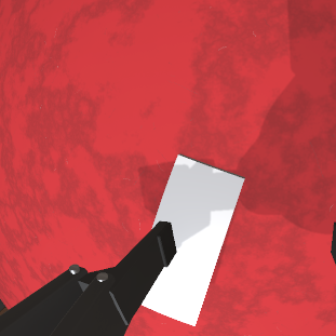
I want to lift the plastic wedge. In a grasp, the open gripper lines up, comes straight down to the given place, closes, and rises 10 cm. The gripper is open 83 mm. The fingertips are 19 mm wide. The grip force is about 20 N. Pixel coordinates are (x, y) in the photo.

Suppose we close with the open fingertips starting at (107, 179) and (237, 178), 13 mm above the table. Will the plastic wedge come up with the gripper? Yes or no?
No
